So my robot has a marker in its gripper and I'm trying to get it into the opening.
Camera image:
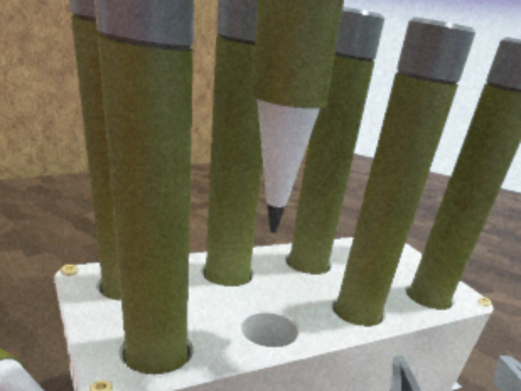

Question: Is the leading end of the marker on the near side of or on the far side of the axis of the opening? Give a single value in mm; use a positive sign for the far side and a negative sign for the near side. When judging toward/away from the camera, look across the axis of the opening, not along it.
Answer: -6
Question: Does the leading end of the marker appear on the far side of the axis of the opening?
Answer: No
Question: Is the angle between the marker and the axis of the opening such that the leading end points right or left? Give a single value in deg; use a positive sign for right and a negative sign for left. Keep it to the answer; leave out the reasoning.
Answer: 1
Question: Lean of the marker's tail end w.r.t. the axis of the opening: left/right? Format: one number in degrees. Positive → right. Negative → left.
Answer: -1
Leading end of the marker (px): (273, 231)
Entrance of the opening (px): (270, 327)
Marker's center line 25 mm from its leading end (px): (283, 142)
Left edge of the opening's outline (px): (241, 323)
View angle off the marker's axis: 65°
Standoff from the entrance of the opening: 39 mm
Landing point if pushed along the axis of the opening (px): (258, 336)
